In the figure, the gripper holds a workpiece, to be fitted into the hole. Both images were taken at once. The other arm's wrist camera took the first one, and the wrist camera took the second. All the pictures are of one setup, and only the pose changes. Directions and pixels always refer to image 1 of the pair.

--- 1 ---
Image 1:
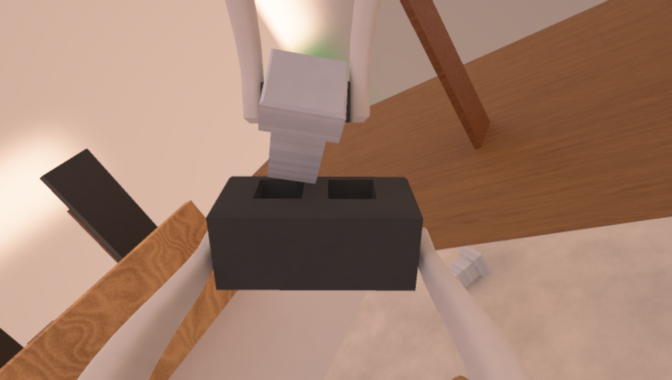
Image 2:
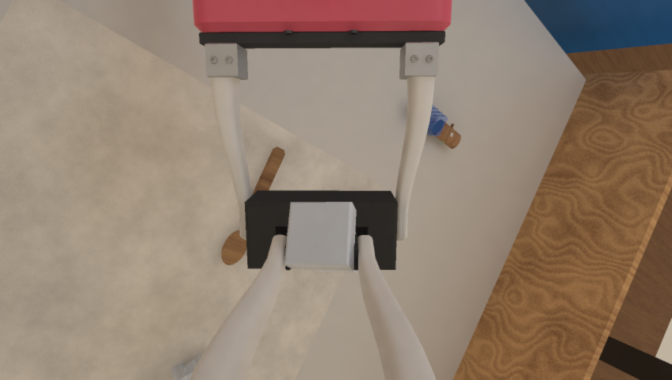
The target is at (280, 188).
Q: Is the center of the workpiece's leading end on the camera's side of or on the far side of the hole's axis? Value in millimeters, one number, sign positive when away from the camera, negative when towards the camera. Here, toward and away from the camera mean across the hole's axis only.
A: 0.4
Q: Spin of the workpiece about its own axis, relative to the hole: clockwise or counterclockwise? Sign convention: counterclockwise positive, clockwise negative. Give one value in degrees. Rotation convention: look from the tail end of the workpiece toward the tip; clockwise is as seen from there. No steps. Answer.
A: 0
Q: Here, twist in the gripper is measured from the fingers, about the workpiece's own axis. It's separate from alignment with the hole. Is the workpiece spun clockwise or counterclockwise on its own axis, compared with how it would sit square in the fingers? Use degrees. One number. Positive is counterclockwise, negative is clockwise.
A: -3

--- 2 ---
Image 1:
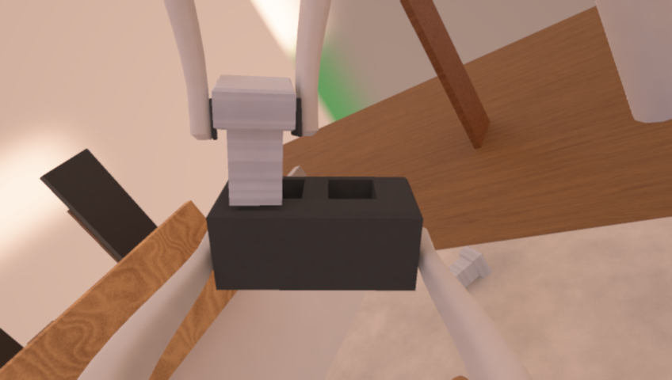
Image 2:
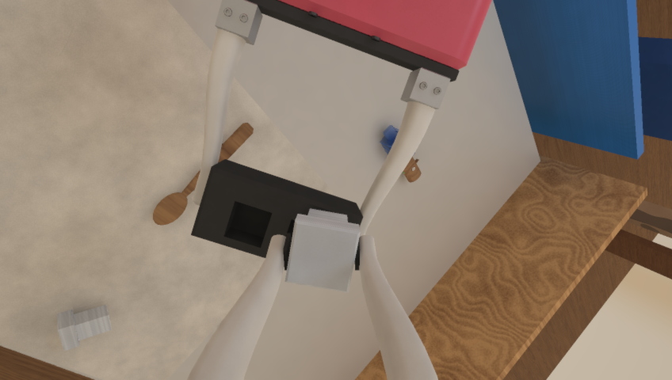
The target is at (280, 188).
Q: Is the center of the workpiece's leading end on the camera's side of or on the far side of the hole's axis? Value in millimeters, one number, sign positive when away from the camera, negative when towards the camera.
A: -9.1
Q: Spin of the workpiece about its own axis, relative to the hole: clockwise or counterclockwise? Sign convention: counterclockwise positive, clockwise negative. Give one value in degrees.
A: 9
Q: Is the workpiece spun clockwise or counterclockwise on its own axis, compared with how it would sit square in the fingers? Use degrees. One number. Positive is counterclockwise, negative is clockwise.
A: -10

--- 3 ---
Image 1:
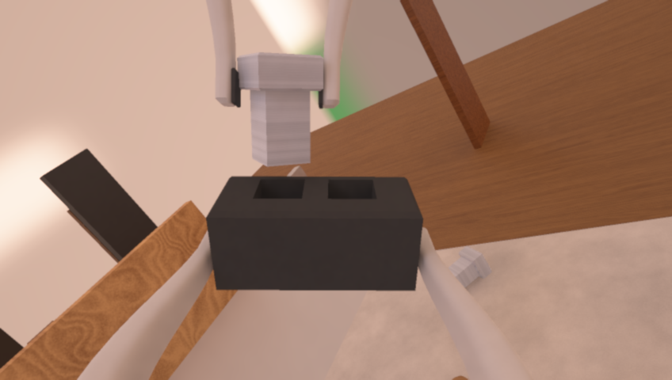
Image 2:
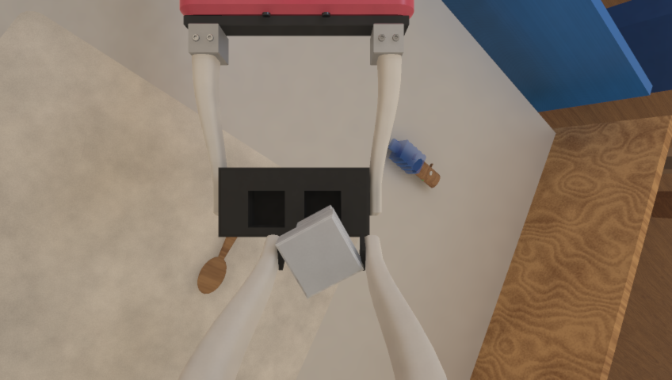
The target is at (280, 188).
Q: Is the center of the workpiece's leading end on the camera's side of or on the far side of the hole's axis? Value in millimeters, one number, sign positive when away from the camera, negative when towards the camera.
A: 10.2
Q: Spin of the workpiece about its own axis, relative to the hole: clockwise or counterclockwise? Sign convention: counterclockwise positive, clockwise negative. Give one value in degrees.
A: 29
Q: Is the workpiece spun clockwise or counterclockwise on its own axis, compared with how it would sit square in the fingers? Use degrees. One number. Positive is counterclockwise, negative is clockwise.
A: 29
